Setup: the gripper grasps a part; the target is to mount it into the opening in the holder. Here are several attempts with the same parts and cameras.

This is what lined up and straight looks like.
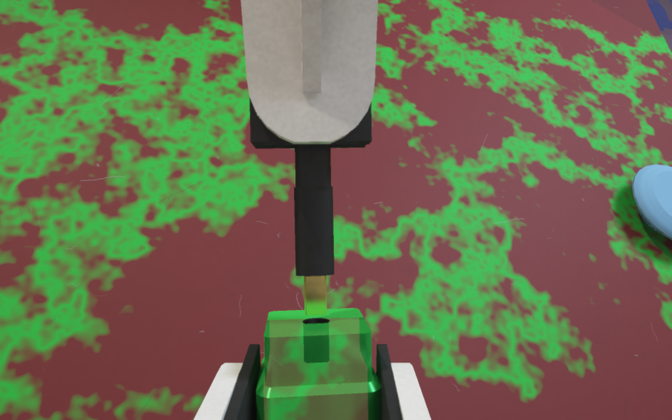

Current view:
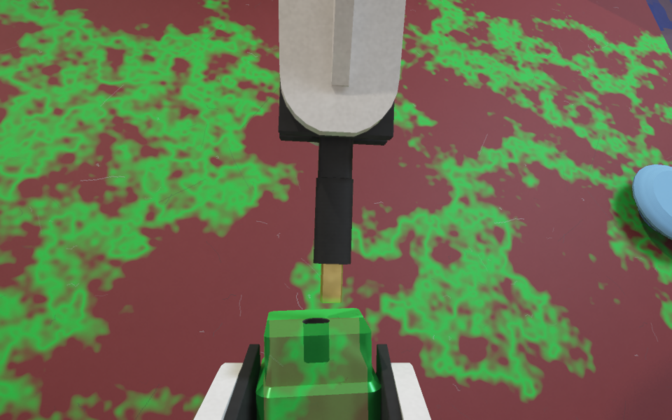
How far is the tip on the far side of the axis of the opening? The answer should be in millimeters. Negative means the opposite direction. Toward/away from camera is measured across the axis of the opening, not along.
2
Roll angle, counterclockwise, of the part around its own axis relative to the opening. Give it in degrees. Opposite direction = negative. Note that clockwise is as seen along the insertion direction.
0.0
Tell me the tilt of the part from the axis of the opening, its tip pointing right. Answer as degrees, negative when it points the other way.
-3.0

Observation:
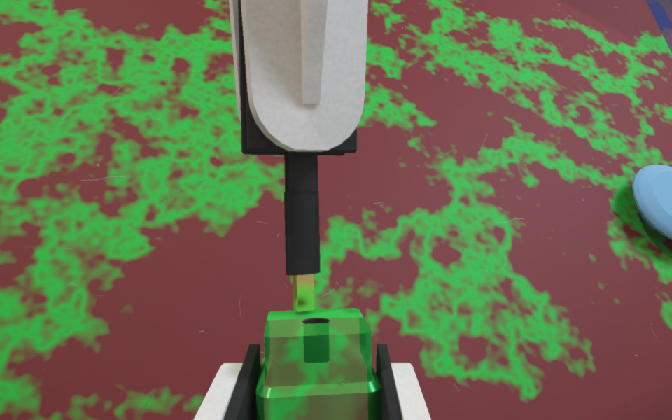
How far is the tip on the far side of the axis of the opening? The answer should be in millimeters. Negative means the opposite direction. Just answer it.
6
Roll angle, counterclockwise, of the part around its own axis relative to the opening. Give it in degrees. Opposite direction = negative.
18.9
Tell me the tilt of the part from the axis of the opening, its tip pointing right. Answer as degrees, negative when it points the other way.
0.0

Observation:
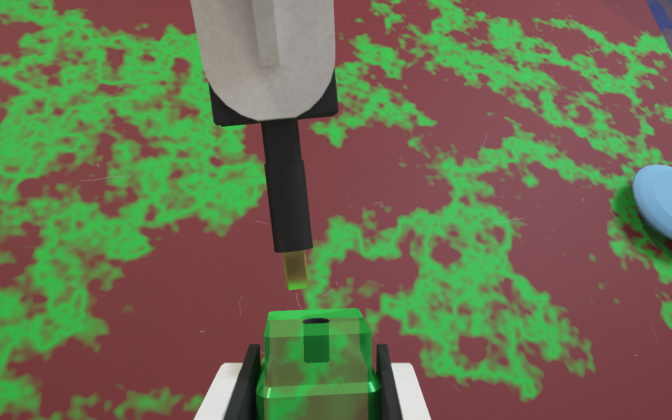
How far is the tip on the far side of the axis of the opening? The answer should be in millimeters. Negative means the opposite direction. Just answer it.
1
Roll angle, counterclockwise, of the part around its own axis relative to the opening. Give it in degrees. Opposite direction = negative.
0.3
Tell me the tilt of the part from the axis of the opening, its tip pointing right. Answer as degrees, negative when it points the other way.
5.0

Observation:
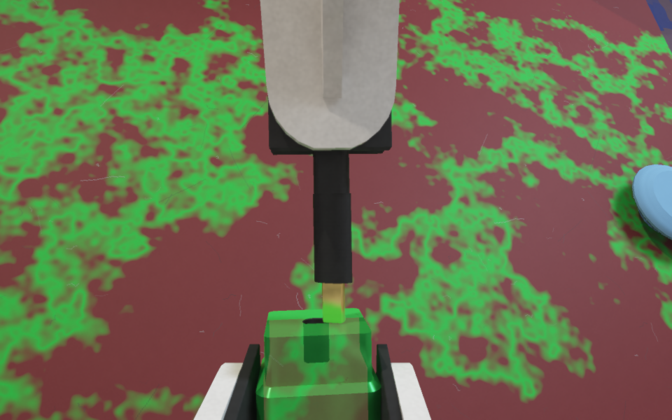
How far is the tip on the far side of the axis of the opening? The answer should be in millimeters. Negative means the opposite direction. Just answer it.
-1
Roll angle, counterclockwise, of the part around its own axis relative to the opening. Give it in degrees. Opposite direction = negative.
-20.3
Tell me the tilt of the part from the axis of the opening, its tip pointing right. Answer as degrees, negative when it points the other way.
0.0

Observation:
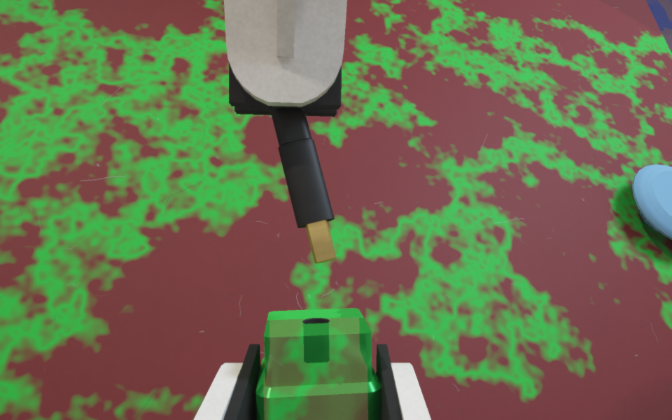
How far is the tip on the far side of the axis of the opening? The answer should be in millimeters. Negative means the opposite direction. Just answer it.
0
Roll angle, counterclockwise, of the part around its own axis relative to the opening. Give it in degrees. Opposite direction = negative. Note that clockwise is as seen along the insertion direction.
0.0
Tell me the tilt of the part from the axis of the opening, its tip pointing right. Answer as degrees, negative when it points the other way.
13.1

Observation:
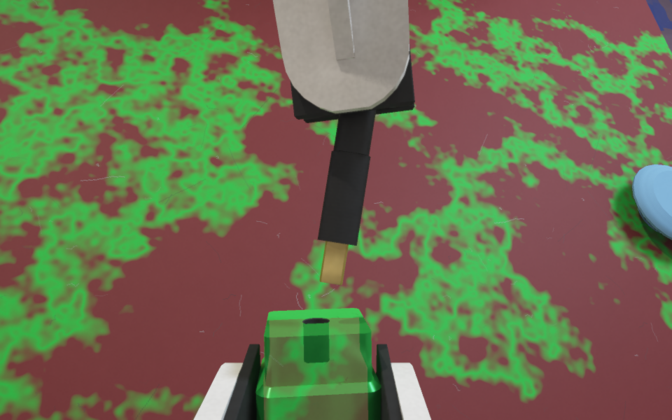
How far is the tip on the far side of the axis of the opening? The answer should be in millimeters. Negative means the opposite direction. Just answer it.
-3
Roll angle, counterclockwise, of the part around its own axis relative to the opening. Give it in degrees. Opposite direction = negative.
-8.2
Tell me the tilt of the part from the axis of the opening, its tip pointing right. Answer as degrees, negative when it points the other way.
-10.1

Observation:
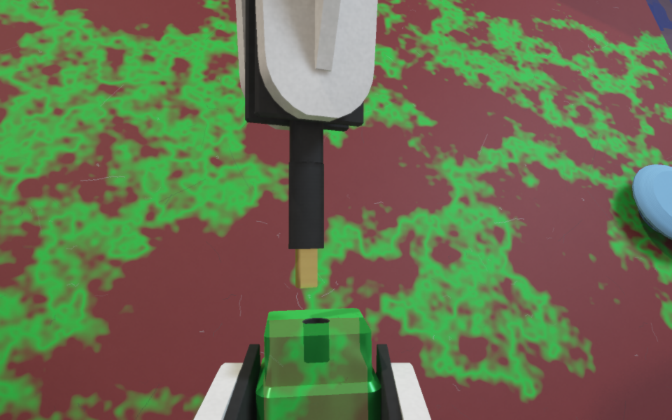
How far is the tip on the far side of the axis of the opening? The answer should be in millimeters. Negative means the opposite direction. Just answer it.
2
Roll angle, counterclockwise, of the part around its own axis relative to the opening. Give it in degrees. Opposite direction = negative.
22.2
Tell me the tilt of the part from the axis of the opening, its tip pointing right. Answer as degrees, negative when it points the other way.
-1.2
